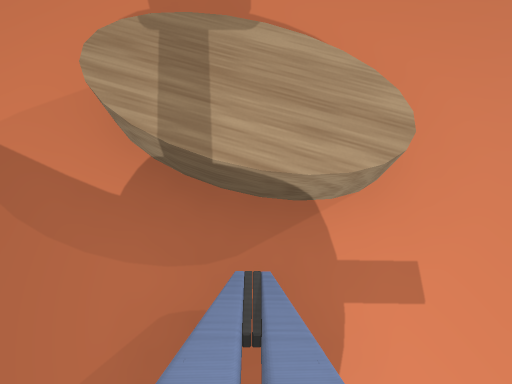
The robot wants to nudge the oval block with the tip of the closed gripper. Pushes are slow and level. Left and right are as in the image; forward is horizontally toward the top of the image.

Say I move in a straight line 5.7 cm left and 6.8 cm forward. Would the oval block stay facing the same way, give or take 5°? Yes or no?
No

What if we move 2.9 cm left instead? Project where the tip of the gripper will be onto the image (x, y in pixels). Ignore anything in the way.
[158, 277]

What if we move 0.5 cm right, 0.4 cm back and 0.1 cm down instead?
[269, 292]

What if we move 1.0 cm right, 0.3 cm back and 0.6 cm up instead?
[287, 285]

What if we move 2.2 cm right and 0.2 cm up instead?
[324, 276]

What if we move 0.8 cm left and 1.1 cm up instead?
[224, 274]

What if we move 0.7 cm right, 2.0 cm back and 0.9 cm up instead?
[278, 351]
